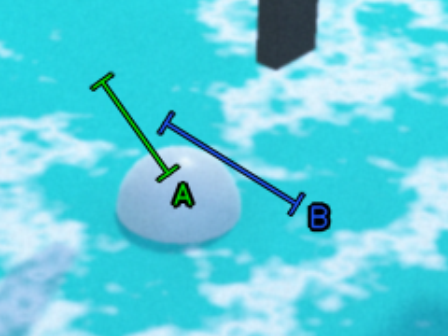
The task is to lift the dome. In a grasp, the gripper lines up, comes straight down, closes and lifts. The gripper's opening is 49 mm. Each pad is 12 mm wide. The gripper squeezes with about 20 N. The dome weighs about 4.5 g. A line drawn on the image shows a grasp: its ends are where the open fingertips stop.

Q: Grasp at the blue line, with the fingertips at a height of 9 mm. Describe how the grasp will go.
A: It slips out of the fingers as they lift.
